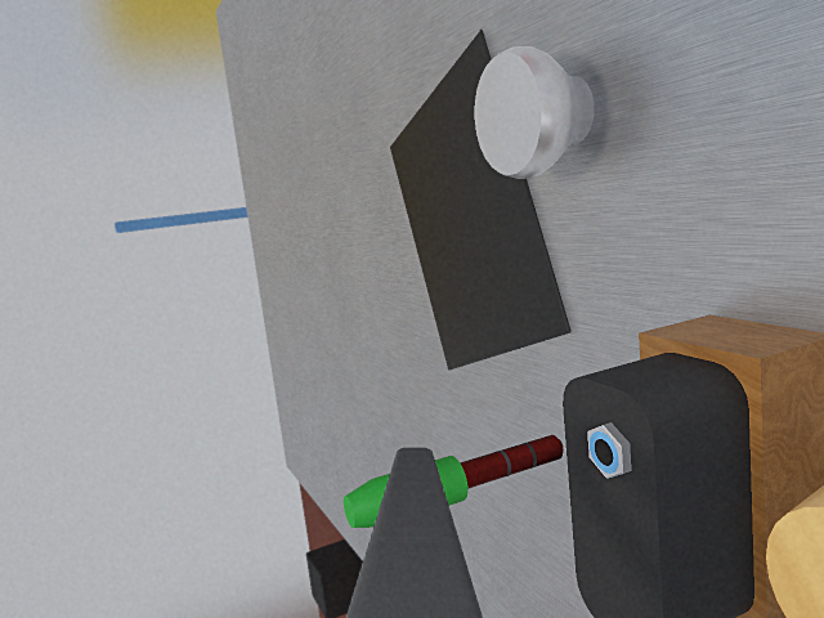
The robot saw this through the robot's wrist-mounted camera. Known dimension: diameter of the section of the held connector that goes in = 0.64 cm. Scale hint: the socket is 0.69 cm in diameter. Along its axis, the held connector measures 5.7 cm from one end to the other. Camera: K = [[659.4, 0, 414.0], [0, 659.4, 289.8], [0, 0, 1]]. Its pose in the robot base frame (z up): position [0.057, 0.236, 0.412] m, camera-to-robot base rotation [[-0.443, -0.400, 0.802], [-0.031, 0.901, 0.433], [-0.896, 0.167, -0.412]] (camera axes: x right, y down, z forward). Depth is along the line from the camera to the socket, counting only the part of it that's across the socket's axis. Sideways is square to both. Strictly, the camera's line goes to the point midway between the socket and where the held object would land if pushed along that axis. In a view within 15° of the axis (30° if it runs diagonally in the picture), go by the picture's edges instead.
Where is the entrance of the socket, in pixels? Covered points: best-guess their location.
[603, 452]
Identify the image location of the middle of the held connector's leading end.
[558, 446]
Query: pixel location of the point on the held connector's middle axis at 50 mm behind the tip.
[378, 502]
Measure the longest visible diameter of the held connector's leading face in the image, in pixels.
18 px
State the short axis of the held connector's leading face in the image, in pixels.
9 px
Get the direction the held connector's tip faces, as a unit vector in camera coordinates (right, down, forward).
[0.90, -0.15, 0.42]
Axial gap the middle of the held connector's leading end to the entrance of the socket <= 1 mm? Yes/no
No
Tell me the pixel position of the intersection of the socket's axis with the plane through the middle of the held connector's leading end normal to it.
[575, 462]
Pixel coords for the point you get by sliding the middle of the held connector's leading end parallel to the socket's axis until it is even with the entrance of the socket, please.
[585, 437]
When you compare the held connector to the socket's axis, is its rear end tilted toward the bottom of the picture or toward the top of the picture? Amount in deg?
Up, 1°
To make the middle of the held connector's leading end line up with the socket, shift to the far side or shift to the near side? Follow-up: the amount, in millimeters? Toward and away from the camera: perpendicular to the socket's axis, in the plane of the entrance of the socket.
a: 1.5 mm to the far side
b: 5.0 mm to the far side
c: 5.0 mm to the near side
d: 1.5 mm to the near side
c
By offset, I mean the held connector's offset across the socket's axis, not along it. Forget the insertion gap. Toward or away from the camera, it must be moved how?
Toward the camera
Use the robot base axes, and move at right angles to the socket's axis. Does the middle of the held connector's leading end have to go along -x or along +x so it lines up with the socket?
-x
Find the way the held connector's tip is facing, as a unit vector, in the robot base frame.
[0.00, 0.01, -1.00]
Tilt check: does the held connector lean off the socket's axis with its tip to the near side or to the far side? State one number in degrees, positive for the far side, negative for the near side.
1
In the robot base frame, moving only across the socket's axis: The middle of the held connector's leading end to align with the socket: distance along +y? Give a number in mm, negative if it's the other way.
-0.3
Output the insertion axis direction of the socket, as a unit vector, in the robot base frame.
[0.00, 0.00, -1.00]
